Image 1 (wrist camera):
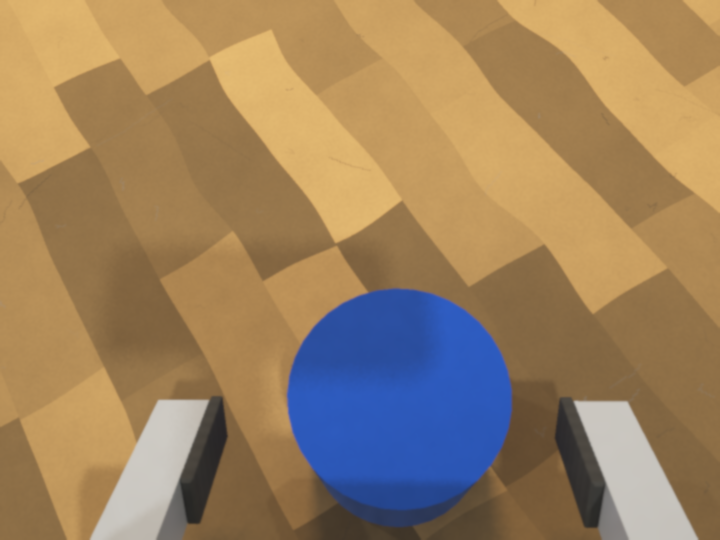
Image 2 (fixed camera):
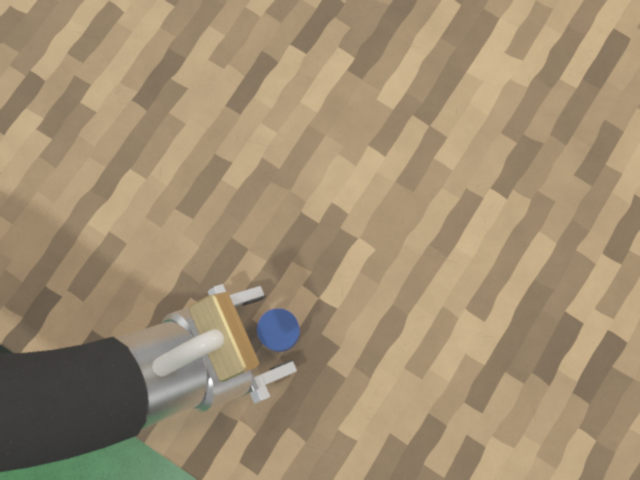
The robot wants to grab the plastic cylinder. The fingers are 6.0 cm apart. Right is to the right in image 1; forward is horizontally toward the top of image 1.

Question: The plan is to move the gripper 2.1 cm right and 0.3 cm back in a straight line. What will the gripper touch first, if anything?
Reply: The plastic cylinder
